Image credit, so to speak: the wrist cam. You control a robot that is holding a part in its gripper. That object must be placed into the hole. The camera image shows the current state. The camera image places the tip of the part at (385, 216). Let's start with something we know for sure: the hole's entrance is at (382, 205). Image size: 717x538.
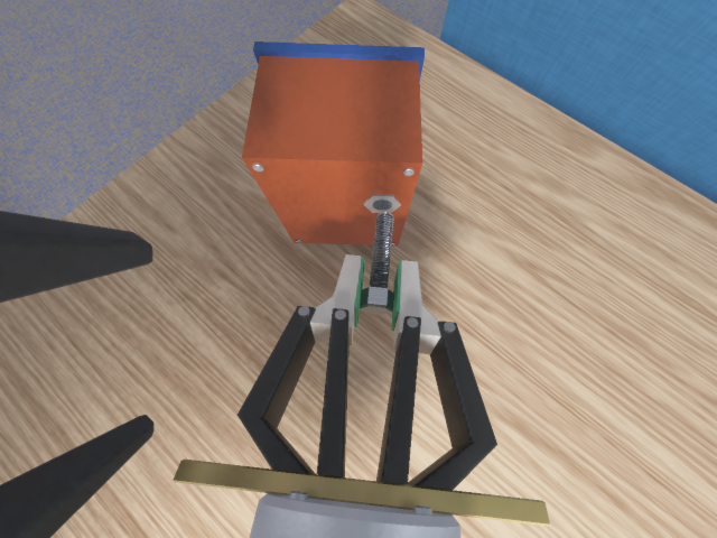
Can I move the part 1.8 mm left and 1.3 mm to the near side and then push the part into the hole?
Not yet. Swing the part's tail end 4° right and 5° to the far side, pivoting on its leading end. Then make that move, and push it straight in.
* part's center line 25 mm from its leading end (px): (381, 256)
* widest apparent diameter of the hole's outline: 20 px
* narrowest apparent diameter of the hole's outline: 11 px
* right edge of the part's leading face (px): (393, 217)
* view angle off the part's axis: 56°
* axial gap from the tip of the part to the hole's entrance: 6.5 mm
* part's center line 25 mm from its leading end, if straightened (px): (385, 258)
